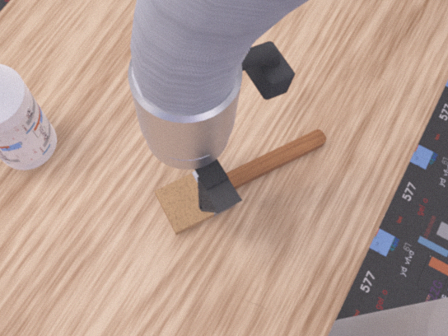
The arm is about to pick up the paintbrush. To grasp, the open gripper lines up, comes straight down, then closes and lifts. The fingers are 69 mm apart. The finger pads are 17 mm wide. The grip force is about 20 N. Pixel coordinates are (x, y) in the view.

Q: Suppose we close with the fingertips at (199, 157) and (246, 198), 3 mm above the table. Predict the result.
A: It's held firmly, and lifts cleanly.
